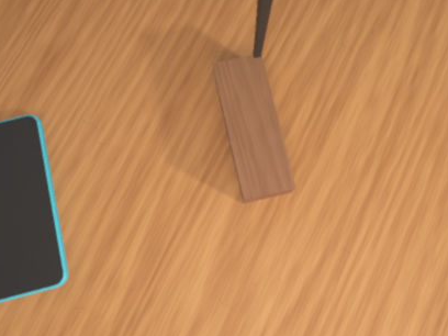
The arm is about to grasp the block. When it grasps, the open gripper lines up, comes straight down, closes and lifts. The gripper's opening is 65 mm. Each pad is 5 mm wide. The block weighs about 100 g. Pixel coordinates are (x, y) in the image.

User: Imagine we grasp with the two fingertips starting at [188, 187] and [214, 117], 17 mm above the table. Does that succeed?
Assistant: No
